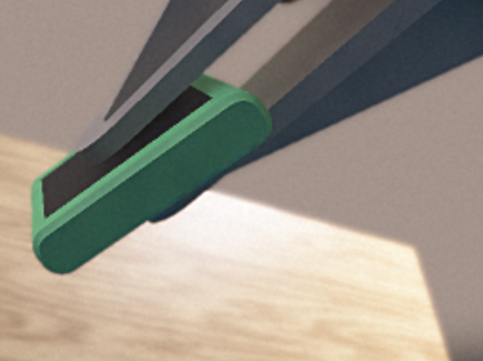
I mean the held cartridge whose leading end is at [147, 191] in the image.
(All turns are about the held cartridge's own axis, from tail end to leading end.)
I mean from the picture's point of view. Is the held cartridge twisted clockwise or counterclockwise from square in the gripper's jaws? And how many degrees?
7 degrees clockwise
